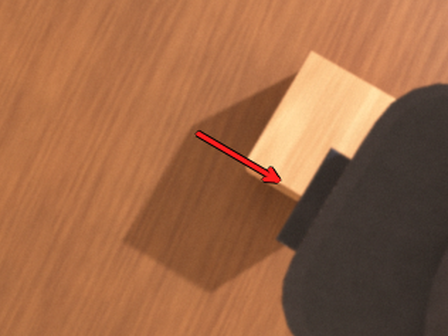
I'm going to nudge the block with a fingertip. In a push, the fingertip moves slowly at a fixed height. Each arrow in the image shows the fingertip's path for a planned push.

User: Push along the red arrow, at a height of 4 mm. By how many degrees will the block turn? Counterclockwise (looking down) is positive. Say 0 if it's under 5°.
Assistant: 42
